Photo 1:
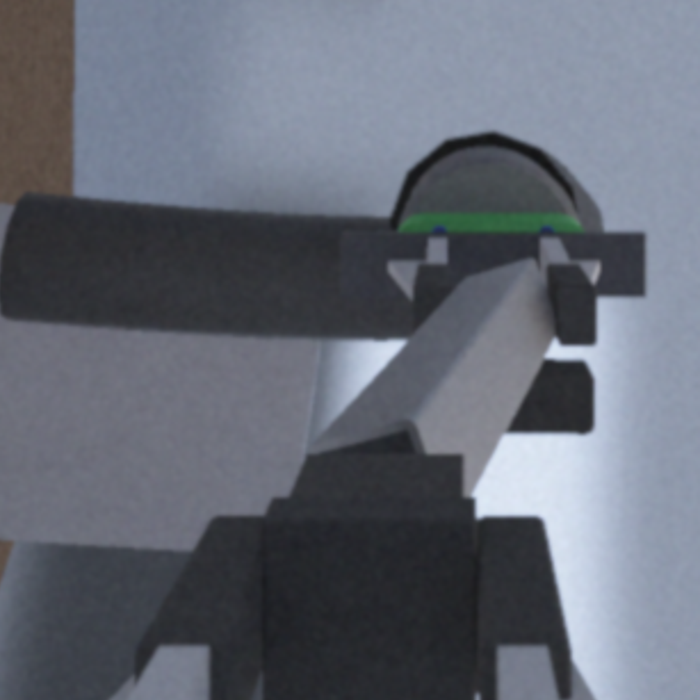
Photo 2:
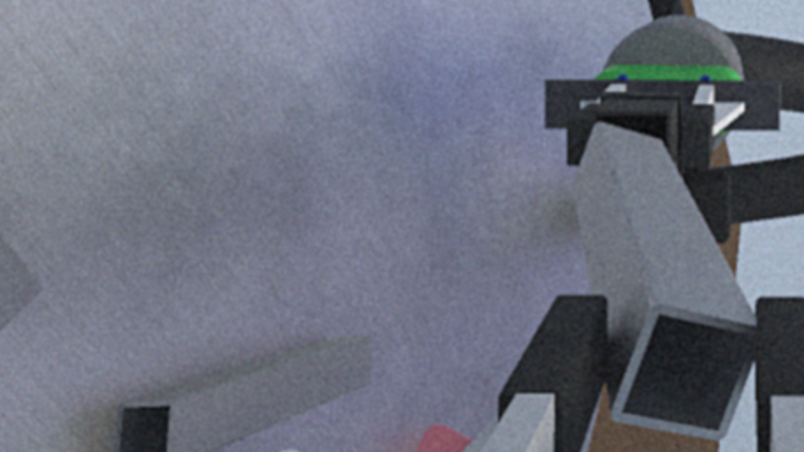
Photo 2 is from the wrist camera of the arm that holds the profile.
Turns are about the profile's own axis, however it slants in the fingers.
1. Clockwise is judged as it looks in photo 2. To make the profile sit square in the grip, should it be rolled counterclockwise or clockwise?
Counterclockwise
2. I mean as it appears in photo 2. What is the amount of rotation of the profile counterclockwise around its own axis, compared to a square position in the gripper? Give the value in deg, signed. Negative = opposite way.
-21
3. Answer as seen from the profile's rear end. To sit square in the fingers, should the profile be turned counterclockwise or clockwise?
Counterclockwise
